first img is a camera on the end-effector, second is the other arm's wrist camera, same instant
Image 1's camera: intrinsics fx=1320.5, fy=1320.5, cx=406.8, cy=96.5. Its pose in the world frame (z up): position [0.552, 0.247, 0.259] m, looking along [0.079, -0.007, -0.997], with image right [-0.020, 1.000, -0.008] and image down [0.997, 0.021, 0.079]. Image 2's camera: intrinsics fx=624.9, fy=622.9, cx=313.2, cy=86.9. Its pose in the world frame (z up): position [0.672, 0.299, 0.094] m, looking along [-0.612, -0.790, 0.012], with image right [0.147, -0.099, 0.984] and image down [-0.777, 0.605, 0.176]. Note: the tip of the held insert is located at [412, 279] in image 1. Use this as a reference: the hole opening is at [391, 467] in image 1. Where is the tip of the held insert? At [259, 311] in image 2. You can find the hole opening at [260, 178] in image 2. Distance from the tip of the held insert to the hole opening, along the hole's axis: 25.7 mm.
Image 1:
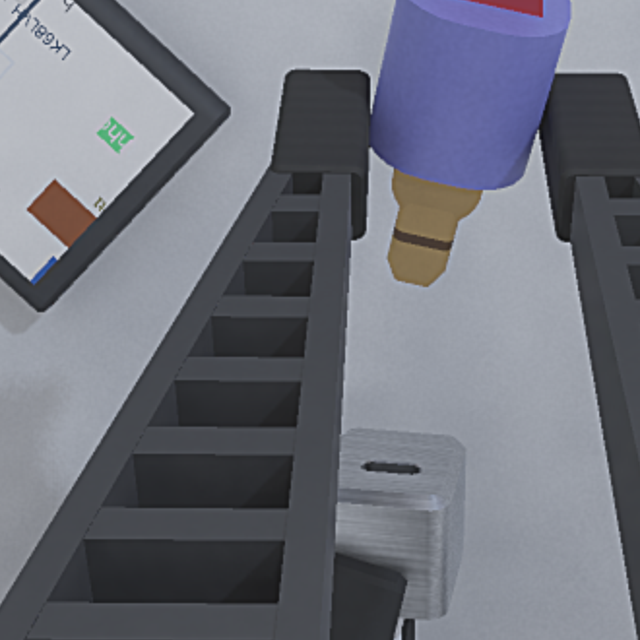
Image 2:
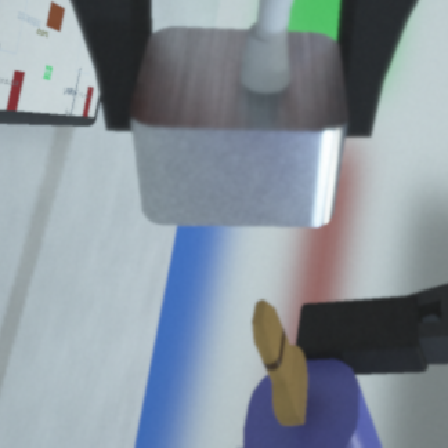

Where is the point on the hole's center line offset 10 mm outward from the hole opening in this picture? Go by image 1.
[392, 394]
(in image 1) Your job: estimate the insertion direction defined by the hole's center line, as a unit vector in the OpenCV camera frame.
[-0.02, 0.99, 0.14]
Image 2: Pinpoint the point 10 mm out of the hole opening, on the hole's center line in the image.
[258, 230]
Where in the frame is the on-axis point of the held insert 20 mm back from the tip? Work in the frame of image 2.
[298, 402]
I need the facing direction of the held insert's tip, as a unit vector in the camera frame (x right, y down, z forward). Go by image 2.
[-0.28, -0.87, -0.40]
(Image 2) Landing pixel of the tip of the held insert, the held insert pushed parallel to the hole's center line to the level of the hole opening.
[265, 192]
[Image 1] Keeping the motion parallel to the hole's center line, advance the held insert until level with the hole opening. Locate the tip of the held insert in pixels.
[408, 470]
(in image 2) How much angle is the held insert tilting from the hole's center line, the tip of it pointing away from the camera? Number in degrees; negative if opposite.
14
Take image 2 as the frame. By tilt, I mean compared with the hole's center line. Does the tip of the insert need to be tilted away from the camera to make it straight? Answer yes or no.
no
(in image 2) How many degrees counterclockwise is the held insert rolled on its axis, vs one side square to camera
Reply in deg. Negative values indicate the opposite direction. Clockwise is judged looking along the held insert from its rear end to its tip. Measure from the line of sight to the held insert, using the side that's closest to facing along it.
25
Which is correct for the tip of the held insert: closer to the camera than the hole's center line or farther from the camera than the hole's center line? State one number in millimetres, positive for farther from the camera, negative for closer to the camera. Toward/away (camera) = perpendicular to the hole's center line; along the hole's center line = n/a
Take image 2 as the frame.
-2.3
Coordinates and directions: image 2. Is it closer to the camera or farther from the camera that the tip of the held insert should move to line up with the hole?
Farther
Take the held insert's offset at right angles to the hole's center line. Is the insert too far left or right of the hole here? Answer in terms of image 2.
right
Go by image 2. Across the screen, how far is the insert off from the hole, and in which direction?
0.7 mm to the right
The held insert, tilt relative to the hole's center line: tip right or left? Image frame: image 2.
Left
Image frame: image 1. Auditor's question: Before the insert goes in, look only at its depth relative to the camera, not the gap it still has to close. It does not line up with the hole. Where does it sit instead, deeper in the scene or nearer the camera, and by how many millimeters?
Nearer the camera, 1.0 mm
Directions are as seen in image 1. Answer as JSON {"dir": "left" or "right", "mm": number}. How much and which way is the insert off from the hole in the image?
{"dir": "right", "mm": 2.2}
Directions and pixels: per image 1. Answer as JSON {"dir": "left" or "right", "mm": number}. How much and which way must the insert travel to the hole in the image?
{"dir": "left", "mm": 2.2}
